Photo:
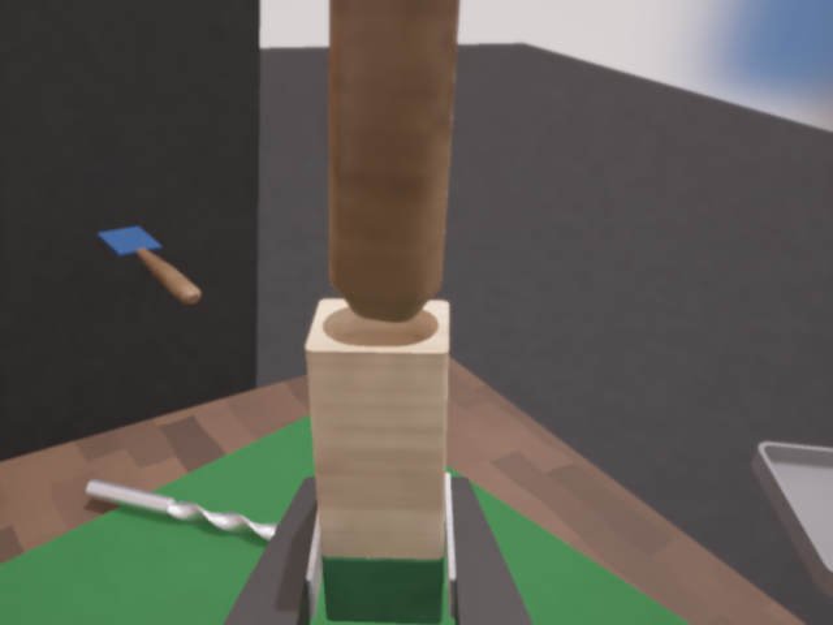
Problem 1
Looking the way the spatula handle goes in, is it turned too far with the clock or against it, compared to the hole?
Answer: With it

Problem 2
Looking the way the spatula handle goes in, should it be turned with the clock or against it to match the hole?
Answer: Against it

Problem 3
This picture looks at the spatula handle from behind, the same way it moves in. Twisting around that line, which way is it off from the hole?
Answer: Clockwise.

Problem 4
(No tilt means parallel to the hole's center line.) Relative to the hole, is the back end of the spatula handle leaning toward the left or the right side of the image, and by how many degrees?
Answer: Toward the right side, 3 degrees

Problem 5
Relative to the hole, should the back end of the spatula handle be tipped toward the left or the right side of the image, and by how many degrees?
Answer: Toward the left side, 3 degrees

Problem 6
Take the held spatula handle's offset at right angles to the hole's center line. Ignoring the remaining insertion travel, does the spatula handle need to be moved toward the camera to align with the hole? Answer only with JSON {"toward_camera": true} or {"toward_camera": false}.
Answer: {"toward_camera": false}

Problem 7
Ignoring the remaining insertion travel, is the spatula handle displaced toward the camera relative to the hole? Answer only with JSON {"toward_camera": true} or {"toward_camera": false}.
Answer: {"toward_camera": true}
